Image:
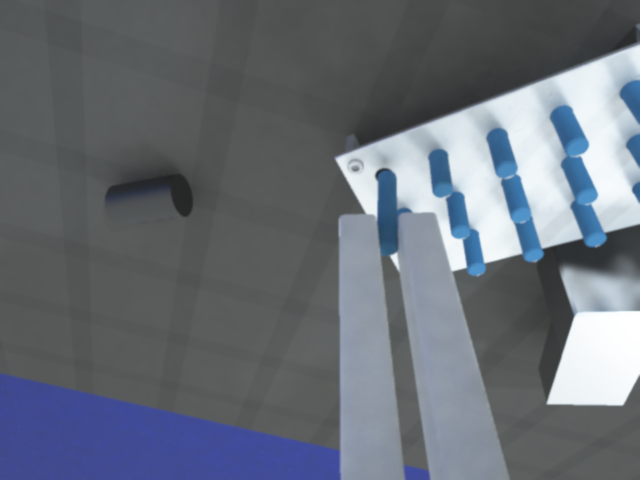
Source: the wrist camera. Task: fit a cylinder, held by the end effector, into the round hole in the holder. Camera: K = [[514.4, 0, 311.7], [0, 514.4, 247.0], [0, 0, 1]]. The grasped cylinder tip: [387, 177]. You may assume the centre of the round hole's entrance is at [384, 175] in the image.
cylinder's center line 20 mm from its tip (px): [387, 214]
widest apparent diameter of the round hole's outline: 20 px
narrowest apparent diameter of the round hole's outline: 16 px
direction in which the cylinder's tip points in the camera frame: [0.10, -0.69, 0.72]
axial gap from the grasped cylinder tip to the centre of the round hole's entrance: 3.6 mm
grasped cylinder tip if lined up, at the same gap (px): [384, 182]
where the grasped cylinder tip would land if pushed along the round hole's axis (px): [387, 170]
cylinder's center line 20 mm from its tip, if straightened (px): [387, 215]
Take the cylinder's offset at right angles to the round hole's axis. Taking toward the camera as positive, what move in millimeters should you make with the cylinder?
-2.1 mm
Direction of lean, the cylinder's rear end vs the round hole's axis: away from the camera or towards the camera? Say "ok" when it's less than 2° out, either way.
ok
